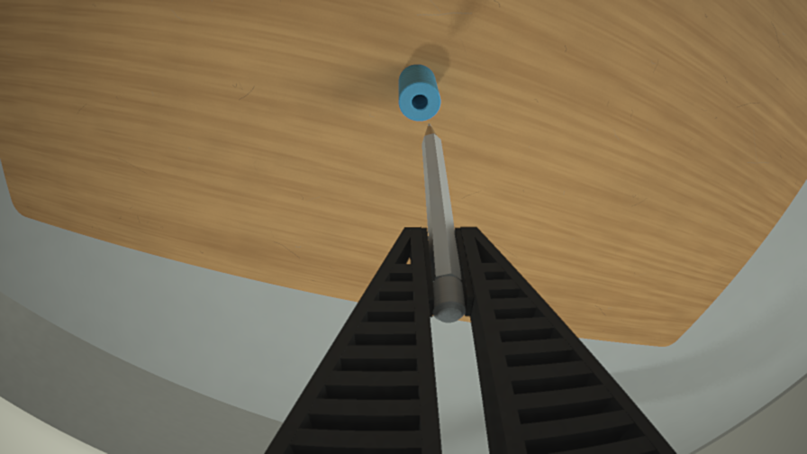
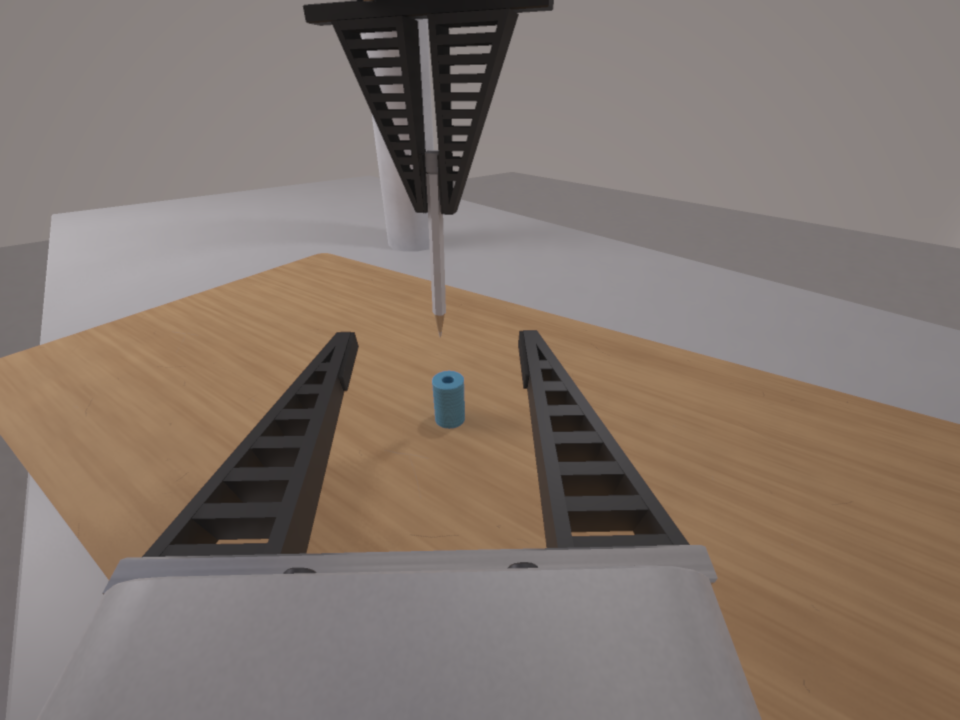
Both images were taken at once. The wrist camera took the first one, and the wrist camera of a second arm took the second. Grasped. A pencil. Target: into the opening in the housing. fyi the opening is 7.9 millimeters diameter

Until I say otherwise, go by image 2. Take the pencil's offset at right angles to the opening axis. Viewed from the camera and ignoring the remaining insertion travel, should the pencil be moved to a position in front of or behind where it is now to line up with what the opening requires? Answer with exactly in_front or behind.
behind
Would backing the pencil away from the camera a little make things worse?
No
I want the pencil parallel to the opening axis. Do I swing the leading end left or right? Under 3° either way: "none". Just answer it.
none
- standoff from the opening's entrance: 31.4 mm
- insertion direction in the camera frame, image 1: [-0.01, -0.61, 0.79]
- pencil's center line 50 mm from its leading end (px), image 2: [437, 252]
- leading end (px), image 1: [429, 124]
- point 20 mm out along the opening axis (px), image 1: [421, 118]
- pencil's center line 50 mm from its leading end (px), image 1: [437, 193]
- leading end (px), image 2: [440, 337]
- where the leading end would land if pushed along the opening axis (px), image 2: [443, 381]
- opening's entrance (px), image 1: [419, 102]
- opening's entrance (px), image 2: [448, 379]
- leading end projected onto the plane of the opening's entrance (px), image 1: [424, 97]
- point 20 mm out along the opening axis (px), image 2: [446, 352]
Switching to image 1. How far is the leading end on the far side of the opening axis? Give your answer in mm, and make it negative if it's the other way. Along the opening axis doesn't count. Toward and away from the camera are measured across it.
-2.1
